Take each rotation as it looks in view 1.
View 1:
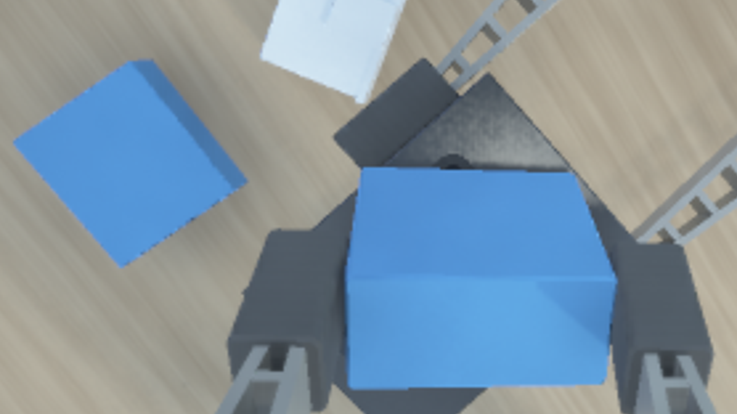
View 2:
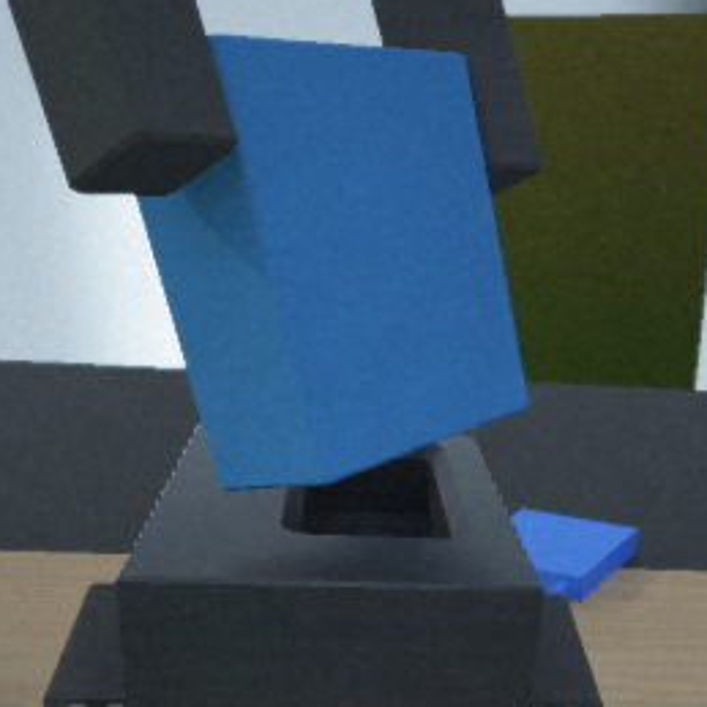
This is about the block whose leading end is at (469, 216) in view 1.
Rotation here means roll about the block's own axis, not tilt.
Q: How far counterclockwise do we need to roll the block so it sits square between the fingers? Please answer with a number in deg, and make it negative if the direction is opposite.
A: 1

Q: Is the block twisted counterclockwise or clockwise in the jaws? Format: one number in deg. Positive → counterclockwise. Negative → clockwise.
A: -1
